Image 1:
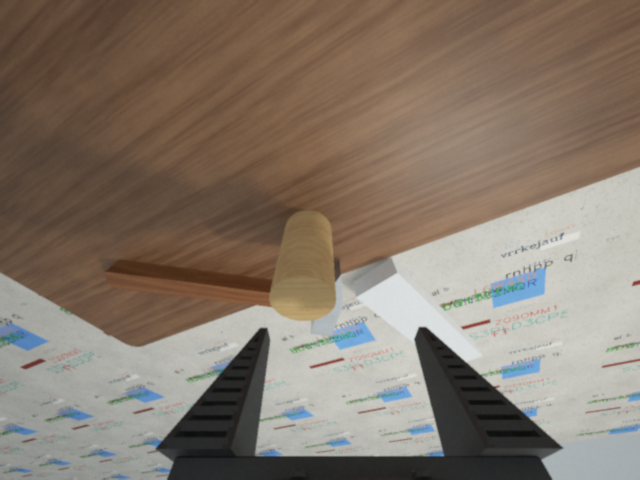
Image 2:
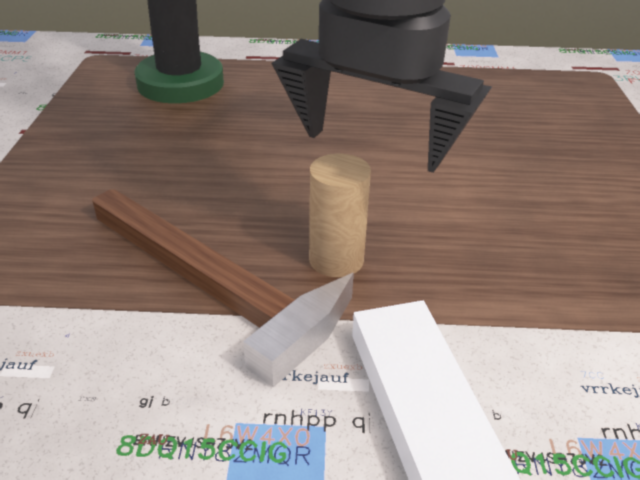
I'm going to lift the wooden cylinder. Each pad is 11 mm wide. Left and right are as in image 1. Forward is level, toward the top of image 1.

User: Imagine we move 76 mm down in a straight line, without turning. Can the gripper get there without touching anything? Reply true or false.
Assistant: false
